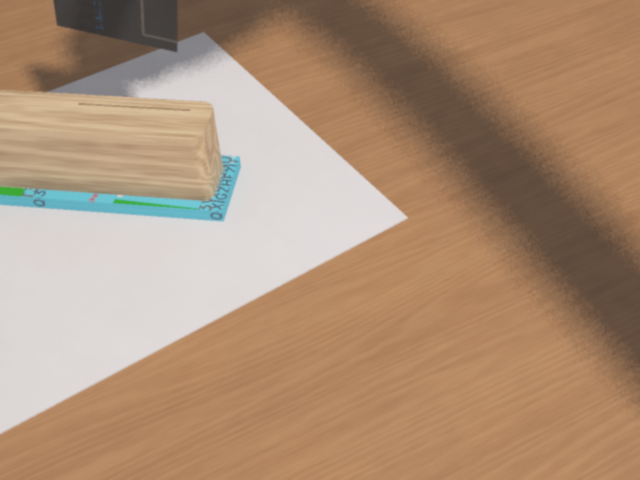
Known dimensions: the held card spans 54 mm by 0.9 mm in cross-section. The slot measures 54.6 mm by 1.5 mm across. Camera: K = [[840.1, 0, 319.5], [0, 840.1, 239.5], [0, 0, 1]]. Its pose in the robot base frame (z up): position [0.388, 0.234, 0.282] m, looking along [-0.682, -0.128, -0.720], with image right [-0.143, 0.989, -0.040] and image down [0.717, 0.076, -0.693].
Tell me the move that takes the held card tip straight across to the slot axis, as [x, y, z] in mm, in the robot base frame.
[0.2, -0.1, 0.0]

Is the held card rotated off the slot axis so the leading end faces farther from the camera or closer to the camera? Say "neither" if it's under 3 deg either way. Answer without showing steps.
farther

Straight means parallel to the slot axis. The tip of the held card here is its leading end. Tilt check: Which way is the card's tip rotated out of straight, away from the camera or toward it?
The tip is rotated 8° away from the camera.

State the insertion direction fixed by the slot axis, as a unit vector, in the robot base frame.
[0.00, 0.00, -1.00]

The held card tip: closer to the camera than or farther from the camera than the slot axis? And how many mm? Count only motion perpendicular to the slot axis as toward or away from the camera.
farther, 0.2 mm

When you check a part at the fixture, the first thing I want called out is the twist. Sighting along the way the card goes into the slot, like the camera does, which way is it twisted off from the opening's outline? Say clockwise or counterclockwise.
clockwise

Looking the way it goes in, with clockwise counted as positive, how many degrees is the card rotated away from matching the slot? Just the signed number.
+2

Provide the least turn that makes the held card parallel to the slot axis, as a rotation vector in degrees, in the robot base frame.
[11, -4, 0]

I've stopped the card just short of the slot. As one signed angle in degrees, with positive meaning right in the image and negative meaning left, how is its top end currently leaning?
8°

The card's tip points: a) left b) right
a
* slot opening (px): (133, 106)
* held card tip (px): (117, 38)
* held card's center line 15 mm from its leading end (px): (115, 10)
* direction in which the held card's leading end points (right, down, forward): [-0.13, 0.61, 0.78]
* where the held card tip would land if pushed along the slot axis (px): (133, 106)
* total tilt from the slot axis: 11 deg
